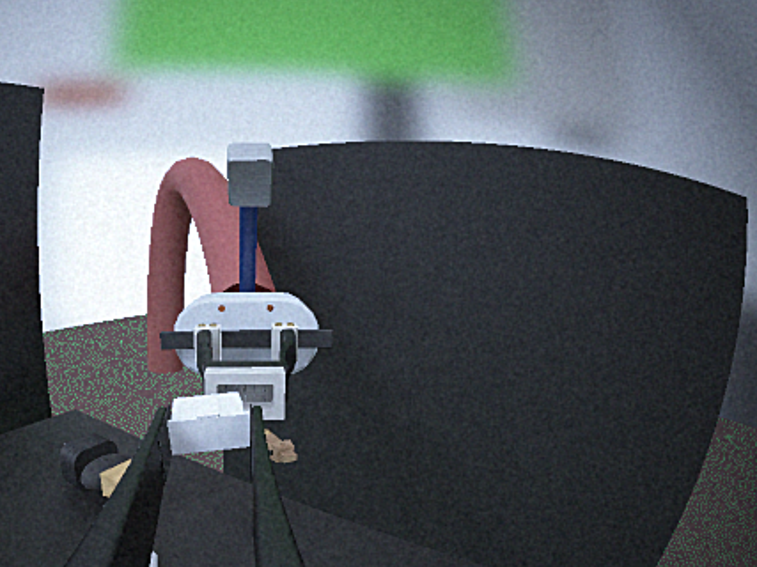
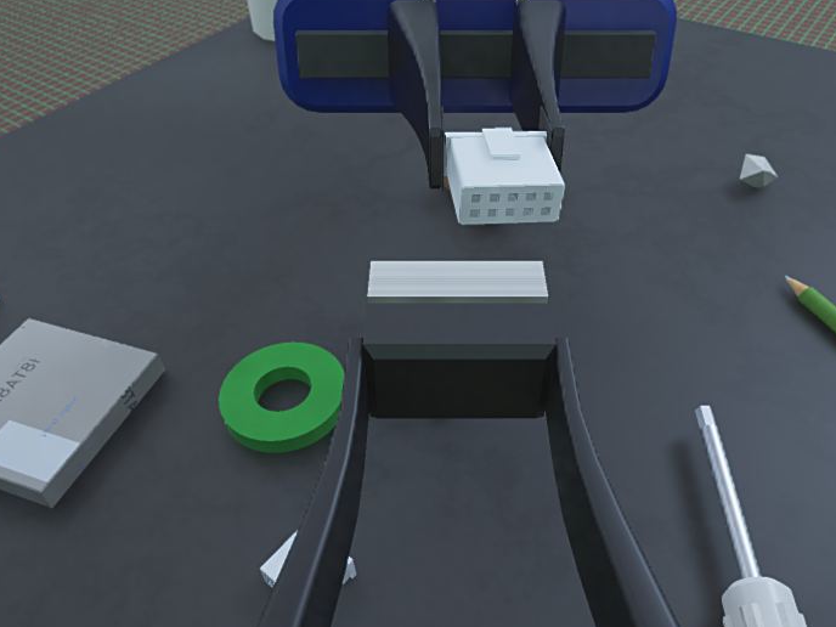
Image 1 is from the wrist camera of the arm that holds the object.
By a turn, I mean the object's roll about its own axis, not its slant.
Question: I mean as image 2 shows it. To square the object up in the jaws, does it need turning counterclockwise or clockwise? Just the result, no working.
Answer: Counterclockwise

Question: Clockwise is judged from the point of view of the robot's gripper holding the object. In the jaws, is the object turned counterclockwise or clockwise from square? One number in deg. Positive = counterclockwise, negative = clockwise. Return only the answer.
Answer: 3
